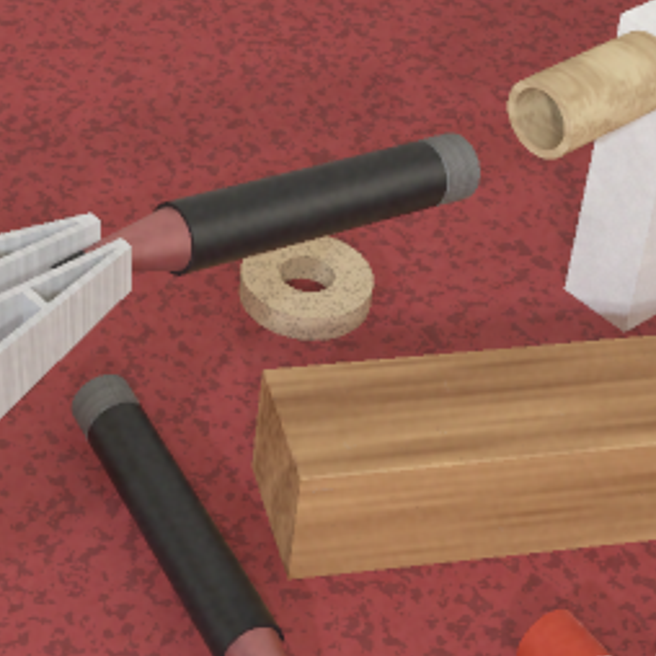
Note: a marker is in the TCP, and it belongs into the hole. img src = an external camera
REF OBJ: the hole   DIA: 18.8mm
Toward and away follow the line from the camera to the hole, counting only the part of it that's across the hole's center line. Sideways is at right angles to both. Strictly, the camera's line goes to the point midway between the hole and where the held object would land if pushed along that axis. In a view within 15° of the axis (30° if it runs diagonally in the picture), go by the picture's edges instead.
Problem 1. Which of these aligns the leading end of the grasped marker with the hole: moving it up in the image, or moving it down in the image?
Up
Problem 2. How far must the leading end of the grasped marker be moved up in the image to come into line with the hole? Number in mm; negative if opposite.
+2.1
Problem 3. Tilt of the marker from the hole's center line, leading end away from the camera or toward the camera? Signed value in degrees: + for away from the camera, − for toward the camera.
+3
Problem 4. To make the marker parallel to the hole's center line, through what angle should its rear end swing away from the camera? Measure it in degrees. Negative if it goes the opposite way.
+3
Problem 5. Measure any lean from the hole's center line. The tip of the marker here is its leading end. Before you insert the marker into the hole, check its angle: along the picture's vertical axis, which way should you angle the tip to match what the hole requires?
Up
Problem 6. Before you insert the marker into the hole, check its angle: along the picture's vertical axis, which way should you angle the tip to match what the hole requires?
Up
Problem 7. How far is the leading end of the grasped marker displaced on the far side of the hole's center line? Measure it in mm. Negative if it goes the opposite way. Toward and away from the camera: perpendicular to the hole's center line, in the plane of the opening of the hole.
-3.3
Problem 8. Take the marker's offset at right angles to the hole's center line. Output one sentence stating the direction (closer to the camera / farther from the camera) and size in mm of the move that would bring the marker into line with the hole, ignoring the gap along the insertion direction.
Move it 3.3 mm farther from the camera.
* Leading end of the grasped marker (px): (458, 165)
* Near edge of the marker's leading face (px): (477, 156)
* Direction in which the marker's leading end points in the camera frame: [0.82, -0.11, 0.57]
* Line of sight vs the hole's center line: 48°
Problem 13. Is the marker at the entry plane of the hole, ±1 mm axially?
No
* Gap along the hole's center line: 36.8 mm
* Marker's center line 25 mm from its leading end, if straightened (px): (392, 196)
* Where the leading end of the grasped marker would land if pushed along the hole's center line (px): (549, 122)
